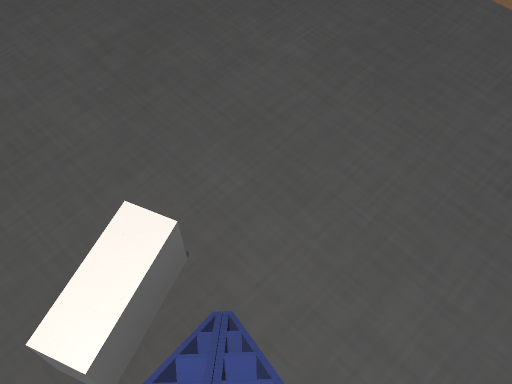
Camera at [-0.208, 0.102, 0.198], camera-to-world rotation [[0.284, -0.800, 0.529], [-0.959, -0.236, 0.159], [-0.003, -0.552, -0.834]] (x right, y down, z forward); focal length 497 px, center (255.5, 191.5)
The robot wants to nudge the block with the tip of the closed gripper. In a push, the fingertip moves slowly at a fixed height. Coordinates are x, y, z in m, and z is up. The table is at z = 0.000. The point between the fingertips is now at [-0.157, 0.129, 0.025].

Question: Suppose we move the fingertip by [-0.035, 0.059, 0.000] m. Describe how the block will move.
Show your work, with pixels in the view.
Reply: The push goes from [223, 328] to [22, 377].
In the view, it goes mostly left.
The center of mass is at [117, 295]. Projected to the push's height, it's at [111, 286].
The push's line passes below the center of mass.
Pushing left, below the center of mass, turns it clockwise.
Answer: It slides, and turns clockwise by about 25° (seen from above).
